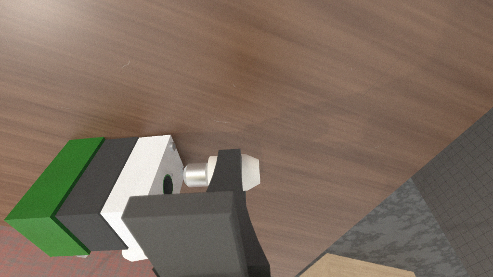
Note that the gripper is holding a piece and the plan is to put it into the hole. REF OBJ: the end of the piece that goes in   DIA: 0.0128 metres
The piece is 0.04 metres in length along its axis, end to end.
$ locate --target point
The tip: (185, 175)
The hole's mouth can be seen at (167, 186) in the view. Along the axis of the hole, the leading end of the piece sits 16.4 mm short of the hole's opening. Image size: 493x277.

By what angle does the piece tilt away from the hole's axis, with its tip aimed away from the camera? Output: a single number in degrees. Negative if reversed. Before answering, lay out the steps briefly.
If it were straight, the piece would be seen about 71° from end-on
It's seen about 73° from end-on
Its tail end leans 73 - 71 = 2° away from the camera, so its tip points toward the camera
=> -2

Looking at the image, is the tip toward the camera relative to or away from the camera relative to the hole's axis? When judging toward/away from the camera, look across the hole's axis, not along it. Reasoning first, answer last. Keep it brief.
Tip at (185, 175), hole at (167, 186)
Gap along the axis ≈ 16.4 mm
Pushed straight in, it lands at (156, 177)
Its miss has a component of 10.8 px toward the camera
Scale that way ≈ 0.74 px/mm
Offset = 10.8 / 0.74 = 14.6 mm
=> toward
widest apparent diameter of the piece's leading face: 16 px
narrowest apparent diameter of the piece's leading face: 5 px
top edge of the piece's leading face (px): (185, 167)
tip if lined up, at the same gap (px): (194, 184)
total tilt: 3°
